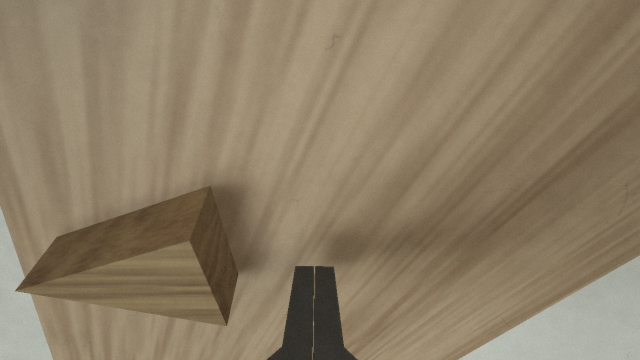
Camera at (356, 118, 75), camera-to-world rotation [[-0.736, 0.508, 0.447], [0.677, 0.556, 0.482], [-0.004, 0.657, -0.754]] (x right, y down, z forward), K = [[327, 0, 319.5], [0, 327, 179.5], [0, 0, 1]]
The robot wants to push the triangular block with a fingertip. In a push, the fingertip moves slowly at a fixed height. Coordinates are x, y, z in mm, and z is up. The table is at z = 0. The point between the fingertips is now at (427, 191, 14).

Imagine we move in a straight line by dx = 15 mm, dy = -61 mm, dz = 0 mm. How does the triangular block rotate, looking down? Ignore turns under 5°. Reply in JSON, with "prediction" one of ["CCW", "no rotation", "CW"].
{"prediction": "CCW"}

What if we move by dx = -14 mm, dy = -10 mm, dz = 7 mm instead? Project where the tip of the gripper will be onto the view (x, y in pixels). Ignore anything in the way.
(325, 274)
